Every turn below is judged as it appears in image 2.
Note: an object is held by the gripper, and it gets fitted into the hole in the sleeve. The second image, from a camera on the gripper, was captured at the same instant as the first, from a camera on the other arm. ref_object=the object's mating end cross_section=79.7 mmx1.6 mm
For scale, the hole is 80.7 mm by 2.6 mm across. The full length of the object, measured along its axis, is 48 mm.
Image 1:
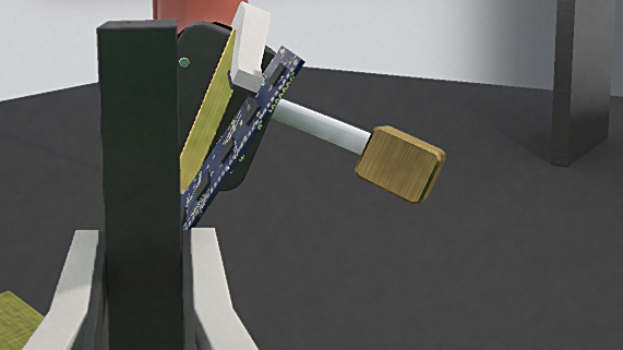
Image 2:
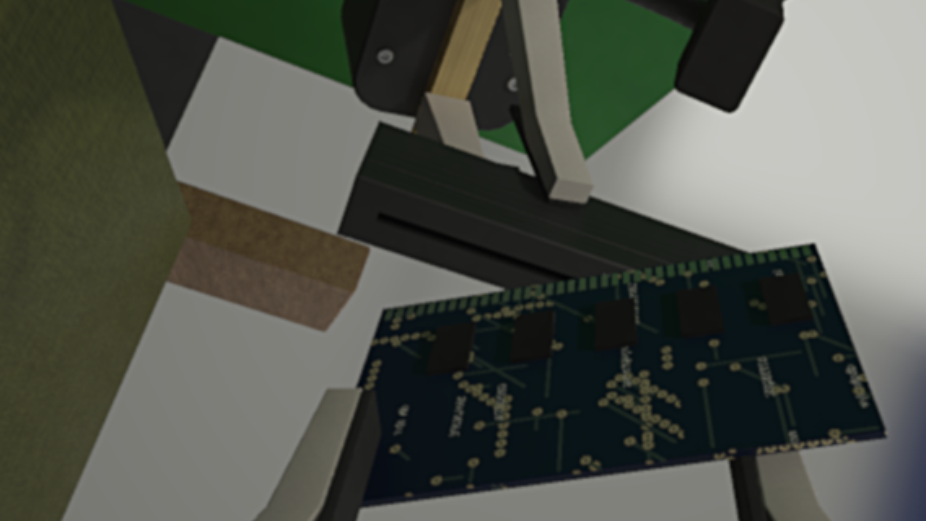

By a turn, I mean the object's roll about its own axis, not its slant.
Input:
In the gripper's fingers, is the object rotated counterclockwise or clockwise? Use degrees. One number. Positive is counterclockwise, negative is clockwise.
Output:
10

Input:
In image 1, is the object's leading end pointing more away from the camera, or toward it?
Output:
Toward
